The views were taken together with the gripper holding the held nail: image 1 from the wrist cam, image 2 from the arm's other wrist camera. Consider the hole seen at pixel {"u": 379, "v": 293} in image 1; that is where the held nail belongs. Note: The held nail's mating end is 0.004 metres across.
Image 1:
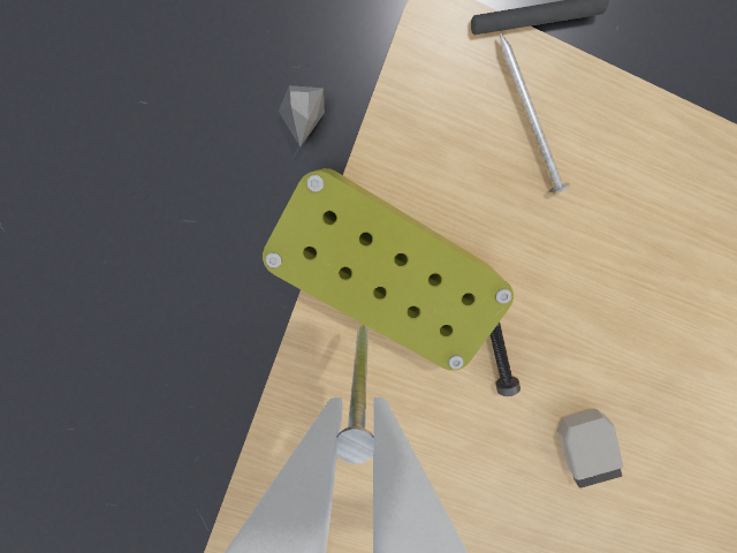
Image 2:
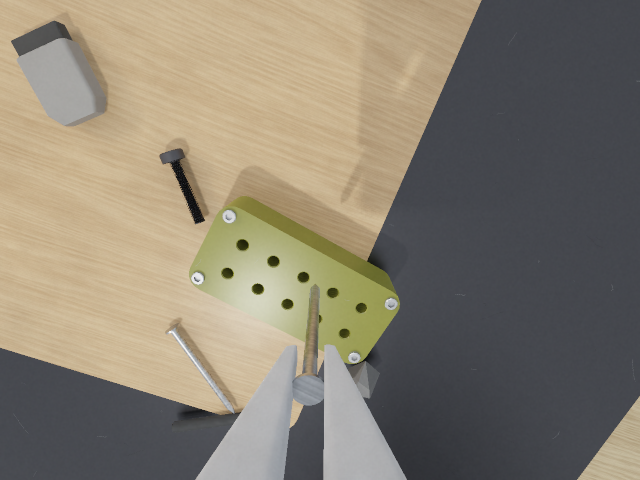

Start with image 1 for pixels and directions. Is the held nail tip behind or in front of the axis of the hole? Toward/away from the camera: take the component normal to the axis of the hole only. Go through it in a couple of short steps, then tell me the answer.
Image 1: tip at x=363, y=325, hole at x=379, y=293
Image 2: tip at x=315, y=284, hole at x=303, y=277
Let g be the gap along the axis, d the offset away from image 1's camera, and s the offset to the right in image 1
s ≈ -6.2 mm
In image 1 it looks 11.4 mm out along the axis: 0.31 g + 0.95 d + 0.05 s = 11.4
In image 2 it looks 2.0 mm out along the axis: 0.37 g - 0.92 d + 0.14 s = 2.0
Solving: g = 21.2 mm, d = 5.4 mm
Final answer: behind
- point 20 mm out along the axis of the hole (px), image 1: x=380, y=310
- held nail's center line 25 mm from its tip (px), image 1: x=361, y=356
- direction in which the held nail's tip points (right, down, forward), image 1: [0.00, -0.30, 0.96]
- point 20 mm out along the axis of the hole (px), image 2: x=300, y=295
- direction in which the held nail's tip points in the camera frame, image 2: [0.00, -0.30, 0.96]
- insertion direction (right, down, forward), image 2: [0.00, -0.30, 0.96]
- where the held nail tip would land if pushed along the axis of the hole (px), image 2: x=316, y=266
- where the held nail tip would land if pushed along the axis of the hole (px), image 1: x=364, y=305
